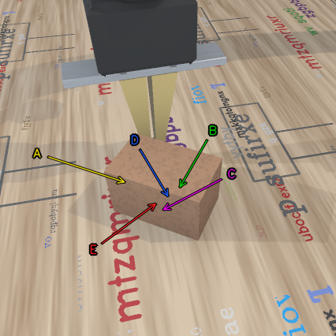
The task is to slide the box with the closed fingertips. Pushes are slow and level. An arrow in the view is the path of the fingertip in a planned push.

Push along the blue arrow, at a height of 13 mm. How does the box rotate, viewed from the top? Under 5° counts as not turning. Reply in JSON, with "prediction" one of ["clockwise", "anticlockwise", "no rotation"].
{"prediction": "anticlockwise"}
